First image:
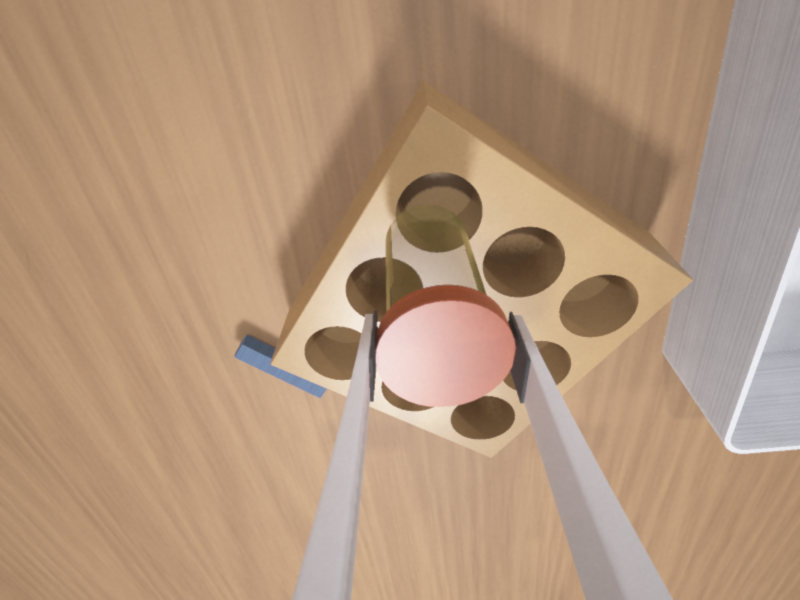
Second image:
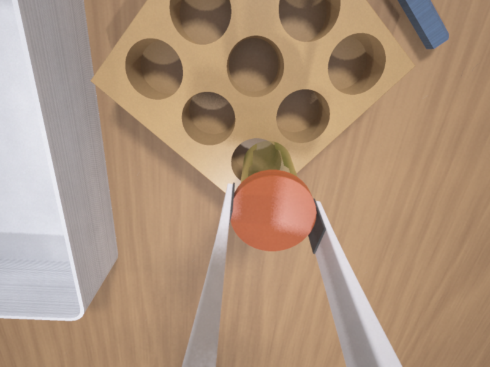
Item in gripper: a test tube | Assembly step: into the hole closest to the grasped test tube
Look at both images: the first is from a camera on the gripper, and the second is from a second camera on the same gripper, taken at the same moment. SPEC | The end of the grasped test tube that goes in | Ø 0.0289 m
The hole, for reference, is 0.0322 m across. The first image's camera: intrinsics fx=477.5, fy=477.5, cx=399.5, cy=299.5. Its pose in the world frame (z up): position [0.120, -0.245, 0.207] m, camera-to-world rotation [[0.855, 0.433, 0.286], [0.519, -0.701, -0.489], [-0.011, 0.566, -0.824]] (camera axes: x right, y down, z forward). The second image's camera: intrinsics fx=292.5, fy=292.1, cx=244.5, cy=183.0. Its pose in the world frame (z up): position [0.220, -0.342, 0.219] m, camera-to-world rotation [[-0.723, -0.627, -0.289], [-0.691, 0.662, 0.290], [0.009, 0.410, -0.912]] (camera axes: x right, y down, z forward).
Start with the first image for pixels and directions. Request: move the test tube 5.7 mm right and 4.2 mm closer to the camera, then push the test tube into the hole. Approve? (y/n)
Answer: No. Swing the test tube's back end 3 degrees left, pivoting on its tip. Then make that move, and push it straight in.
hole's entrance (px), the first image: (439, 214)
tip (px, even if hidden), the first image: (425, 241)
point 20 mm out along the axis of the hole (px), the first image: (442, 239)
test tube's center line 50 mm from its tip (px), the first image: (440, 328)
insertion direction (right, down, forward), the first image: [0.01, -0.57, 0.82]
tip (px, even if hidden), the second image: (267, 163)
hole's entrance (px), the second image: (256, 162)
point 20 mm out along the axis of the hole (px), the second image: (257, 174)
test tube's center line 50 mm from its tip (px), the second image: (271, 202)
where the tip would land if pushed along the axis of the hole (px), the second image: (265, 157)
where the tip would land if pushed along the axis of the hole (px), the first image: (424, 226)
